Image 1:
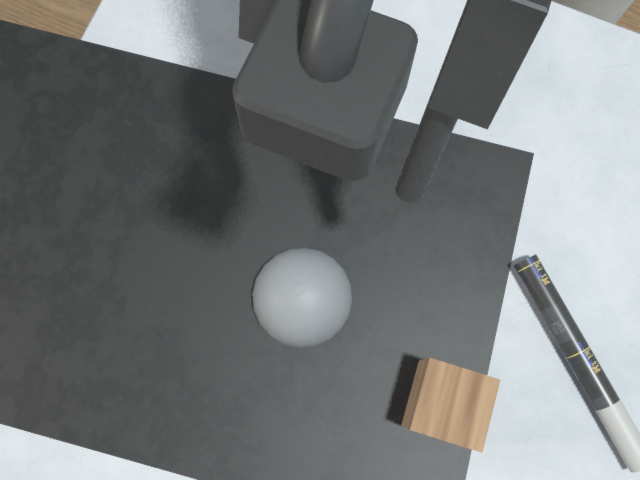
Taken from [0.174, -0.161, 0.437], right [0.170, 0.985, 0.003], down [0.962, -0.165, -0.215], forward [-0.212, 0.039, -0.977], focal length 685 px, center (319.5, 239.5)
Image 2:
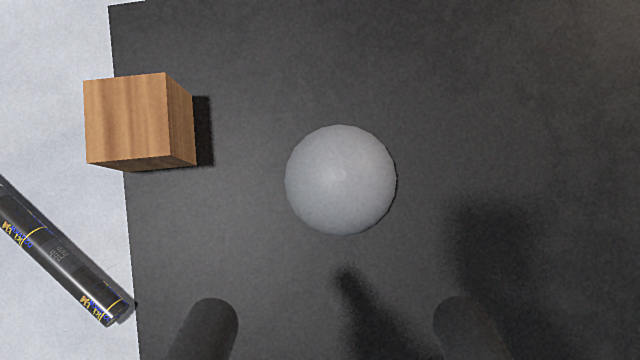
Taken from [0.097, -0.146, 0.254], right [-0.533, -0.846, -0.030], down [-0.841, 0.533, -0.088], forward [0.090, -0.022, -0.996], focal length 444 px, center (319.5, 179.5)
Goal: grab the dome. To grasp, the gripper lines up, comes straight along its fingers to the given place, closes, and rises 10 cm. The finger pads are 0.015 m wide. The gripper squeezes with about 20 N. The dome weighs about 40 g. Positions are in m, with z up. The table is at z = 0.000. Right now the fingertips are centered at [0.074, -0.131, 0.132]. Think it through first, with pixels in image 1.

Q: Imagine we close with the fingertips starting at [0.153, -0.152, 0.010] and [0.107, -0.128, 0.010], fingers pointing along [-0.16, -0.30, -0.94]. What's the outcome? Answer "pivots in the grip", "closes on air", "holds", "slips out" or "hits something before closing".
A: Open fingertips: [326, 355] and [350, 275]
Their height above the table: 0.010 m
Way in: clear.
The fingers overlap it by 0.011 m from their tips.
They meet a corner or a slope.
That's too steep for friction to hold.
Answer: slips out
